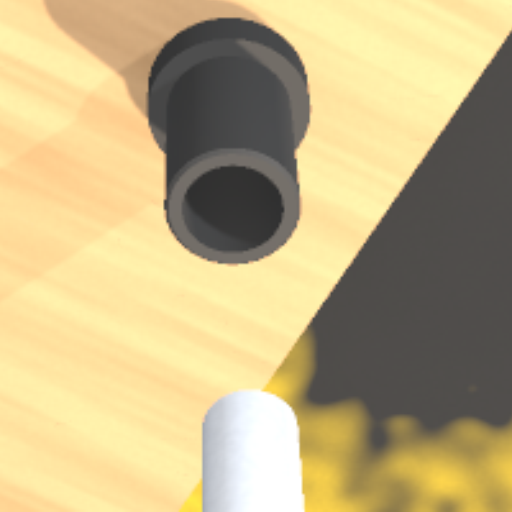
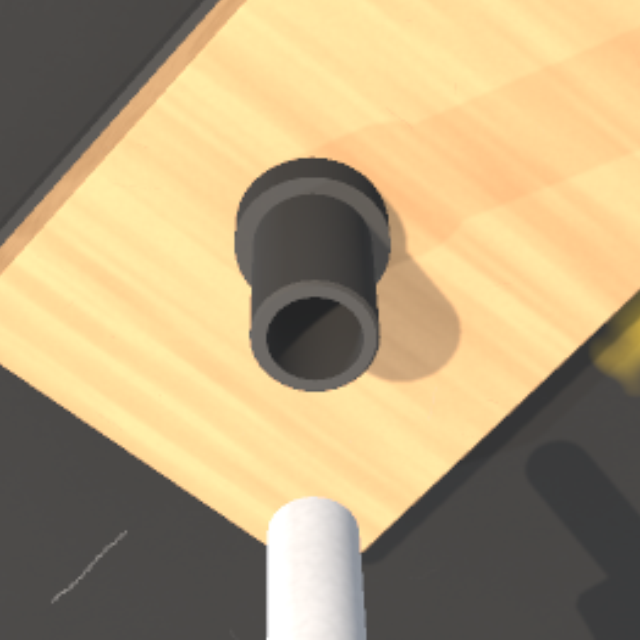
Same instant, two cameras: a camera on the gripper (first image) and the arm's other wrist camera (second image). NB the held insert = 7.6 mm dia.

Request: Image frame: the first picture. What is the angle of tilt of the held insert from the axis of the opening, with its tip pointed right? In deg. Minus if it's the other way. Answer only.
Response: 0
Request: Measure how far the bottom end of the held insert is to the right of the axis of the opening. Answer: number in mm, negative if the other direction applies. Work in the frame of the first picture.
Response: 1
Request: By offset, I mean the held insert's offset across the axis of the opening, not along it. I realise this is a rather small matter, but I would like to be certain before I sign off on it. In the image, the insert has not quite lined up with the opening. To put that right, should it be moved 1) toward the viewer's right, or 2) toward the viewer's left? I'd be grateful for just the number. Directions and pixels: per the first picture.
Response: 2
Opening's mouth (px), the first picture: (232, 209)
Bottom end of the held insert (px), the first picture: (249, 428)
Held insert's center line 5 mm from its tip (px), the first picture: (251, 473)
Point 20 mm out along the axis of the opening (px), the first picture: (238, 345)
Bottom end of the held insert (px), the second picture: (313, 534)
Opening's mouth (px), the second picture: (315, 339)
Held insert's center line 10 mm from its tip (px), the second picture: (316, 621)
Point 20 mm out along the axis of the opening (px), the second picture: (318, 466)
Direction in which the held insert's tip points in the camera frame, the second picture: [0.01, -0.35, 0.93]
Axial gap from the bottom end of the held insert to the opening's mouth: 30 mm
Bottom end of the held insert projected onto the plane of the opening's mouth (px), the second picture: (309, 333)
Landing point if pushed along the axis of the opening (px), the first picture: (239, 214)
